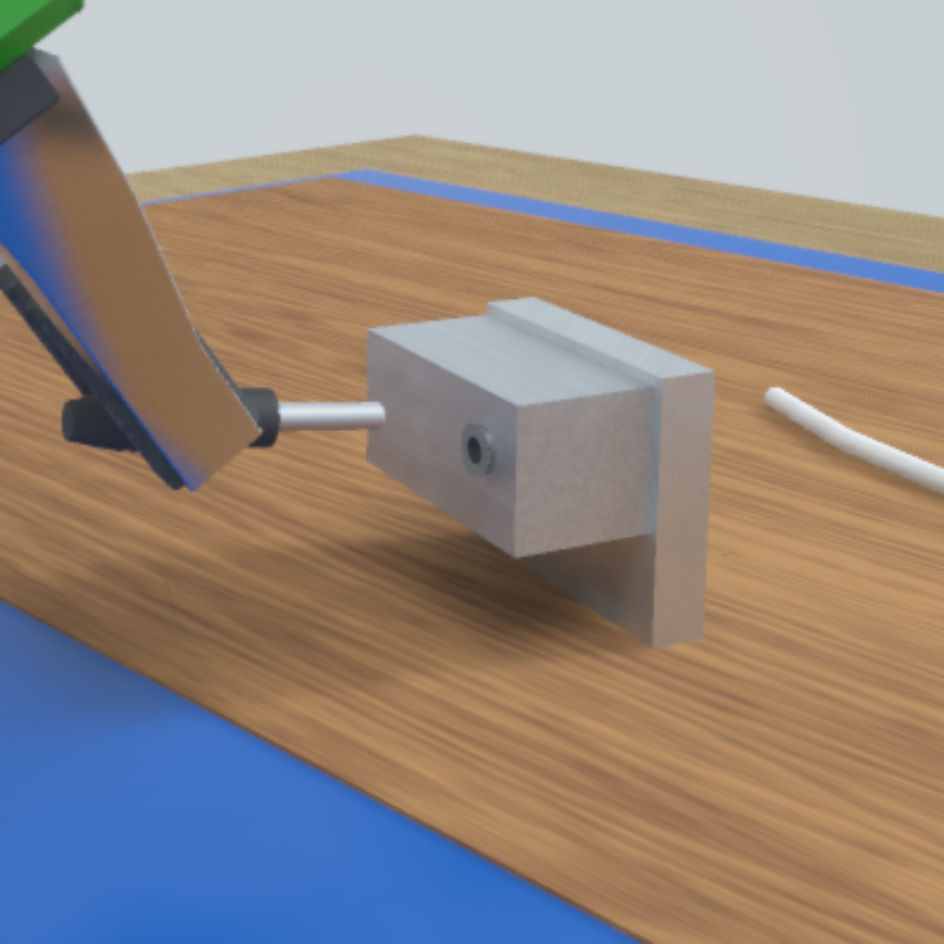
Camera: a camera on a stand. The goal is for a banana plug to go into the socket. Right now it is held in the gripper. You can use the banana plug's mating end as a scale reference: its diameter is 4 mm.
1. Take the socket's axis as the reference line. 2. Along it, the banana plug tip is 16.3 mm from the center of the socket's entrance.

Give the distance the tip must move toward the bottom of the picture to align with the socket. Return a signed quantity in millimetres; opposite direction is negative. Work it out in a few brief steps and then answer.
Tip at [381, 415], socket at [474, 450]
Gap along the axis ≈ 16.3 mm
Pushed straight in, it lands at [477, 402]
Its miss has a component of 47.3 px toward the top of the picture
Scale that way ≈ 6.6 px/mm
Offset = 47.3 / 6.6 = 7.2 mm
So: 7.2

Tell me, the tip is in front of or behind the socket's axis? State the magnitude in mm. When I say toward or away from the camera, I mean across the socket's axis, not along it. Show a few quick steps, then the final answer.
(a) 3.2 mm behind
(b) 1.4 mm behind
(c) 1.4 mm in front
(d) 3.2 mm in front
Tip at [381, 415], socket at [474, 450]
Gap along the axis ≈ 16.3 mm
Pushed straight in, it lands at [477, 402]
Its miss has a component of 9.8 px toward the viewer
Scale that way ≈ 3.1 px/mm
Offset = 9.8 / 3.1 = 3.2 mm
So: d

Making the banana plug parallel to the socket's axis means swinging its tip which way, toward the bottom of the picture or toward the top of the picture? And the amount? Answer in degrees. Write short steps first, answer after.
Tip at [381, 415]
30 mm back along its center line: [189, 418]
If it were straight, that would be at [190, 442]
The difference has a component of 23.0 px toward the top of the picture
At about 7.12 px/mm, that's 23.0 / 7.12 = 3.2 mm
Its rear end leans asin(3.2 / 30) = 6° that way, so its tip points toward the bottom of the picture
So: 6° up
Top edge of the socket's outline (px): [472, 436]
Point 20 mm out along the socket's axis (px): [356, 468]
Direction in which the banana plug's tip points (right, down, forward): [0.90, 0.03, 0.43]
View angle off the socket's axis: 62°
